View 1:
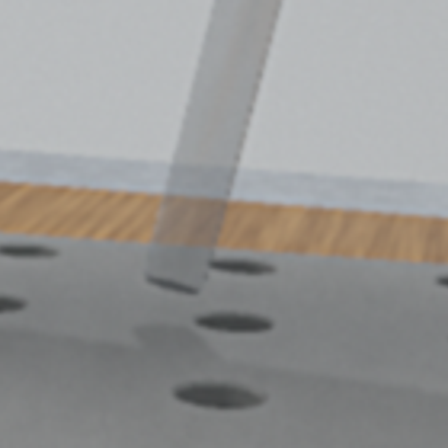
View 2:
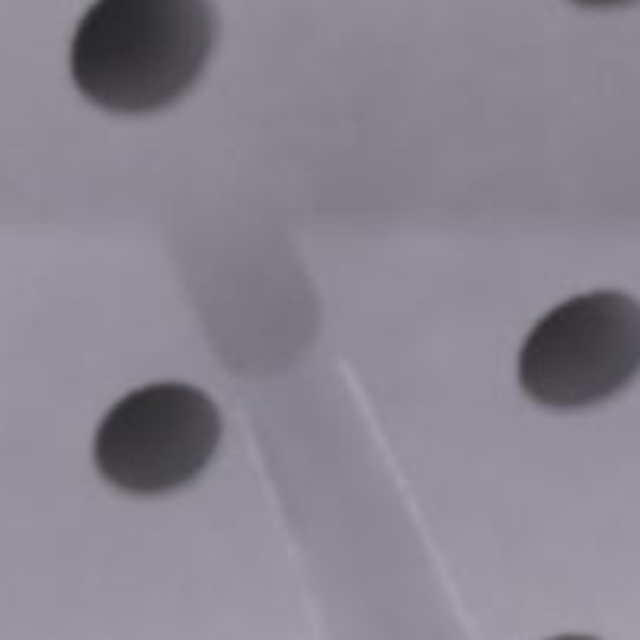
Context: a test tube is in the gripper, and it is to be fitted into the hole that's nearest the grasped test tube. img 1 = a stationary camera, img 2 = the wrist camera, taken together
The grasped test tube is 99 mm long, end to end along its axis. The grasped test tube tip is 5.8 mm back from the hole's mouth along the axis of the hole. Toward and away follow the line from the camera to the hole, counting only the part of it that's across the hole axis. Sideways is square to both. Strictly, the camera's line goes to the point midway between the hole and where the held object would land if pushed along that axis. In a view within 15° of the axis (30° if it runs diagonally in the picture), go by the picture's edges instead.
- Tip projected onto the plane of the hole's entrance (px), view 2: [260, 354]
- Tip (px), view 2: [291, 386]
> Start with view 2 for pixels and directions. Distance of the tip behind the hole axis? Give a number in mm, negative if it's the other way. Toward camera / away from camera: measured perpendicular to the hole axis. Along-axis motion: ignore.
-1
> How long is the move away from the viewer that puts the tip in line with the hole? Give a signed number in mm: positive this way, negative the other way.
1
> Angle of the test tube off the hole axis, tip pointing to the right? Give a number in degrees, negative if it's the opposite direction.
12.2
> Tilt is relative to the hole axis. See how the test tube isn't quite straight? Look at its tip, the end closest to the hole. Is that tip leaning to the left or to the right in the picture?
Right
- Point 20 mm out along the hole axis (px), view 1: [242, 176]
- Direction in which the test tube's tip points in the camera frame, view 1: [-0.23, 0.96, 0.16]
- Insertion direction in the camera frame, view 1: [-0.03, 0.98, 0.21]
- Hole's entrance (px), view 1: [233, 321]
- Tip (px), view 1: [172, 285]
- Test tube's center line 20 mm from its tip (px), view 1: [211, 139]
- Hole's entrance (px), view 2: [160, 440]
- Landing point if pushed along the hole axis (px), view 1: [169, 328]
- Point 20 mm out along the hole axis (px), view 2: [262, 569]
